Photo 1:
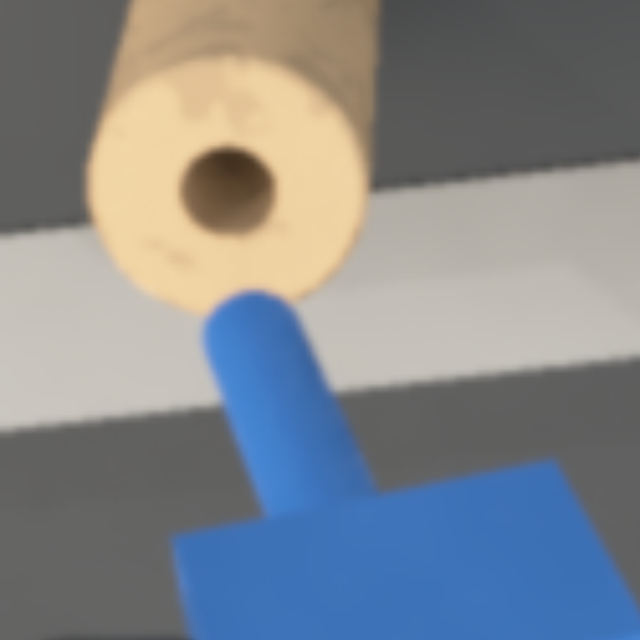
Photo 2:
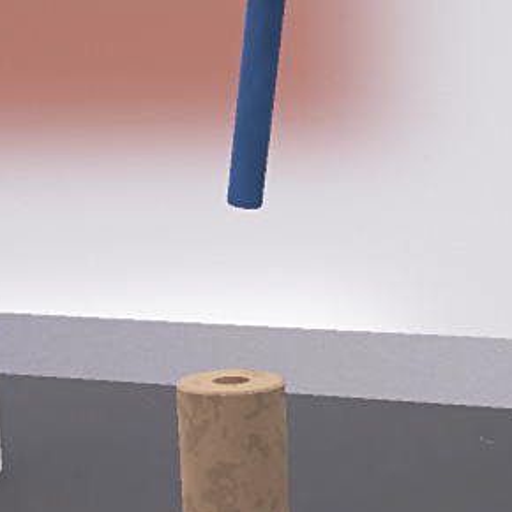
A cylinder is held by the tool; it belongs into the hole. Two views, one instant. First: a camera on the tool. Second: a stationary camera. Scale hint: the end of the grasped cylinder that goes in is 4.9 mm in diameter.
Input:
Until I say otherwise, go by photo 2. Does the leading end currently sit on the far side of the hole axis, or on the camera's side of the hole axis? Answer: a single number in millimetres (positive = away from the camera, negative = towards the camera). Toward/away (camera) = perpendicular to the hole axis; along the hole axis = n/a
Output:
-1
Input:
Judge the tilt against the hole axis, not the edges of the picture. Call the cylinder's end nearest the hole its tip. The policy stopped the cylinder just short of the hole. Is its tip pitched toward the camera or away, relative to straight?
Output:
Its tip is pitched away from the camera.
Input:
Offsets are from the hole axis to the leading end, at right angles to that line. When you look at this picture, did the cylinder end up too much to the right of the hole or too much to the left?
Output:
right
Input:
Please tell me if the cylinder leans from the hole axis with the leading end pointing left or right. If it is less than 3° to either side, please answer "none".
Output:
left
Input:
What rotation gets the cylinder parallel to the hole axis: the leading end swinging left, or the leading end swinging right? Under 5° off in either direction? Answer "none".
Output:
right
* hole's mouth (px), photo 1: (228, 191)
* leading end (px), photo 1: (251, 334)
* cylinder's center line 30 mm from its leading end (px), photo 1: (366, 612)
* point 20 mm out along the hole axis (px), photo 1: (206, 330)
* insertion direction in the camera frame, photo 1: [0.00, -0.38, 0.93]
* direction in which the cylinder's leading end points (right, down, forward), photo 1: [-0.20, -0.37, 0.91]
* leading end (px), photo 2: (244, 205)
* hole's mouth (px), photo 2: (230, 380)
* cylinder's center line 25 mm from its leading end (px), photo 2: (265, 12)
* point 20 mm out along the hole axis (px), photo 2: (224, 236)
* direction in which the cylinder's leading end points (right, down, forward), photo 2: [-0.14, 0.90, 0.42]
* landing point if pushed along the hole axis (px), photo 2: (251, 380)
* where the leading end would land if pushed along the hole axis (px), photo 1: (272, 165)
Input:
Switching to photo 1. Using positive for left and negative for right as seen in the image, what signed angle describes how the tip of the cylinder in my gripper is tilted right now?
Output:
11°
